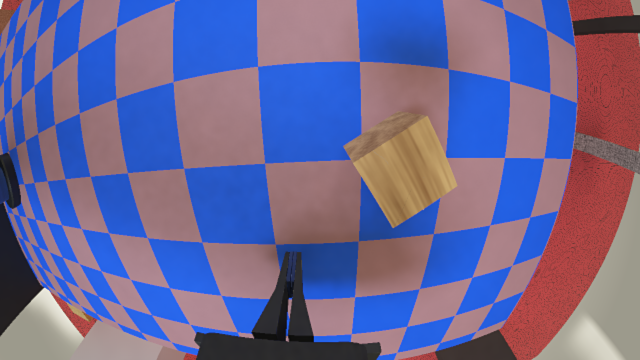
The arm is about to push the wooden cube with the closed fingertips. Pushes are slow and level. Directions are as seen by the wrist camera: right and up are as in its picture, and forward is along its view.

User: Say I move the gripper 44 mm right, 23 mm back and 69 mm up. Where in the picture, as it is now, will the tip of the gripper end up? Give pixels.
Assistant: [370, 150]

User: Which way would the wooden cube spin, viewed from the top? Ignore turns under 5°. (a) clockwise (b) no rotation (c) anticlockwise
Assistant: a

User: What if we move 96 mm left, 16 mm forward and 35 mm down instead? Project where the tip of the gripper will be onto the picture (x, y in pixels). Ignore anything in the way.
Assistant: [187, 282]

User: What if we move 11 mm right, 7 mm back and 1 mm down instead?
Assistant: [309, 265]

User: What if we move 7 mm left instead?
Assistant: [283, 260]
